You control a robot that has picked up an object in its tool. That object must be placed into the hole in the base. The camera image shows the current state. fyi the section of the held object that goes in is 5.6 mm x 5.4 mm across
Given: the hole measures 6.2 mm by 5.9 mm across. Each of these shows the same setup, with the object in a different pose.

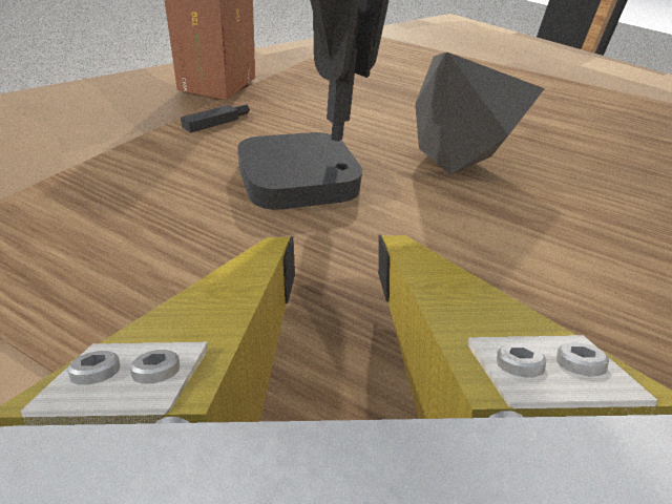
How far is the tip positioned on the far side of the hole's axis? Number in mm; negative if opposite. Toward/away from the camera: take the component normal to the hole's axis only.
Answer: 11
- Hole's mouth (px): (342,166)

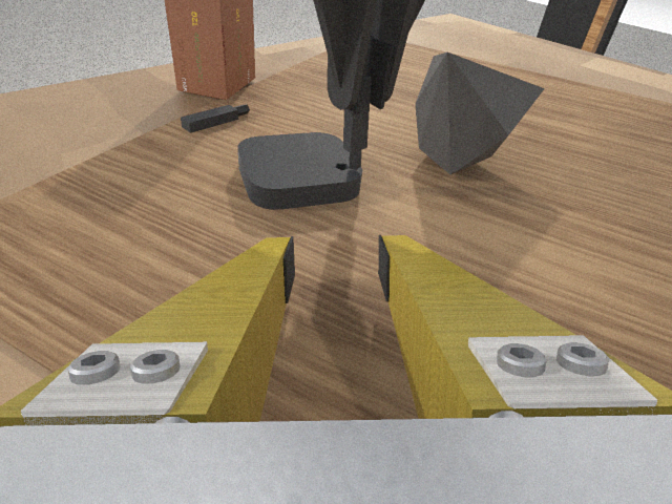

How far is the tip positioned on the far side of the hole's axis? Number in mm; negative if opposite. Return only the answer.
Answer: -2
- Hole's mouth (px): (342,166)
